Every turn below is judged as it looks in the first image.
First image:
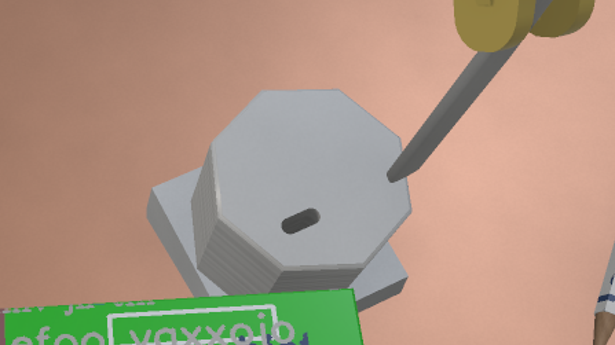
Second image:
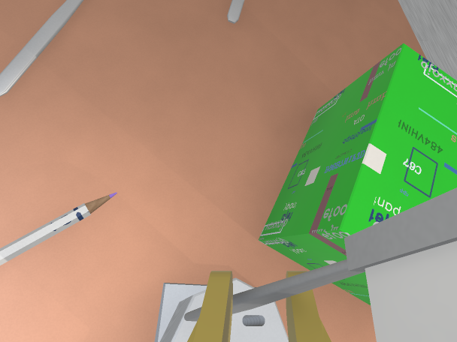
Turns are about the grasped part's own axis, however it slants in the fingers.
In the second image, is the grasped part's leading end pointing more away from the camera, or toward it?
away
